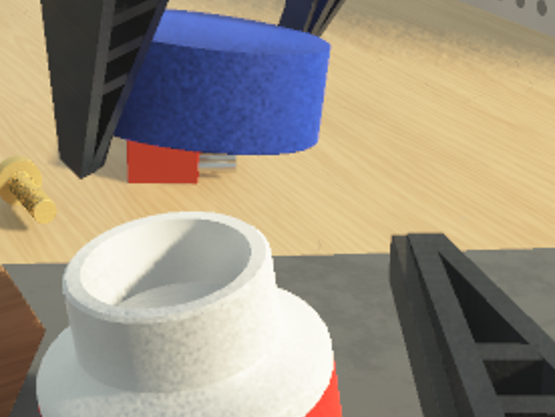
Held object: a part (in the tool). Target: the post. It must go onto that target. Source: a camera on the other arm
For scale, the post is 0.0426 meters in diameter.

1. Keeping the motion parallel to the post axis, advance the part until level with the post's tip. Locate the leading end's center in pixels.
(215, 281)
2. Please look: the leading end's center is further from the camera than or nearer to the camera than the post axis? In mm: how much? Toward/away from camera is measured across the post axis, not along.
11.1 mm nearer
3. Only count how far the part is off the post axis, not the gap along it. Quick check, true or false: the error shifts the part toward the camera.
True
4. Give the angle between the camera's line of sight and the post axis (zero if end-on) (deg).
61
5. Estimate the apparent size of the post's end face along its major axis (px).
202
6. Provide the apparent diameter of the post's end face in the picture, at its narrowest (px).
100
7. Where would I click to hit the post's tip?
(165, 261)
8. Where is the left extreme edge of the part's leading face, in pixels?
(62, 108)
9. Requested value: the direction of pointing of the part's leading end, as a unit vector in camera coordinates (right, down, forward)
[-0.12, 0.99, 0.11]
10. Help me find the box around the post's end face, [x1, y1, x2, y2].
[65, 211, 265, 317]
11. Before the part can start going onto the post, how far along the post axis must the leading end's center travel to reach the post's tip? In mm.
34.0 mm
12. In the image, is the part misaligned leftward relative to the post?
No
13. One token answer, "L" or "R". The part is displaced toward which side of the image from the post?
R
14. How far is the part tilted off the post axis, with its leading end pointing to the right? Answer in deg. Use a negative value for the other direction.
-16
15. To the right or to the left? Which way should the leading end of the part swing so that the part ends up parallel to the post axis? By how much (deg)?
16° right
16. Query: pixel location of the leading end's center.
(189, 123)
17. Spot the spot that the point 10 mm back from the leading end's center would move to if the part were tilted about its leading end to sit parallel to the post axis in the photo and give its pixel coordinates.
(181, 74)
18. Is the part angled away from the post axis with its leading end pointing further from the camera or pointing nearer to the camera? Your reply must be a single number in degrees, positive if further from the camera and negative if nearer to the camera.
-12
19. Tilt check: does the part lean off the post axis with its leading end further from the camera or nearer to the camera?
nearer
